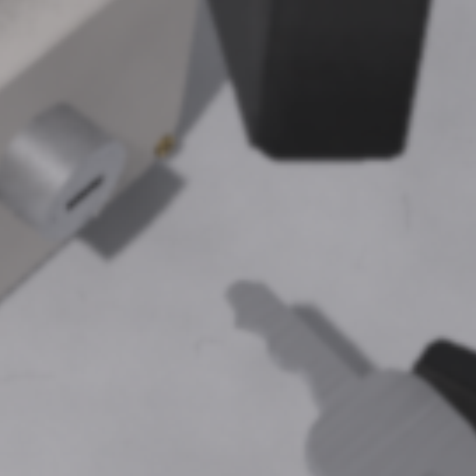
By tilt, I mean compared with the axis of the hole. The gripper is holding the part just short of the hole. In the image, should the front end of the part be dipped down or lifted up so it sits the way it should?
down
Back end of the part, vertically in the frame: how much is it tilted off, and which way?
7°, down
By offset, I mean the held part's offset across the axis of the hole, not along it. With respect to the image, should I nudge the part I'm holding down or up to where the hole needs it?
down
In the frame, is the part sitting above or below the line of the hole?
Above
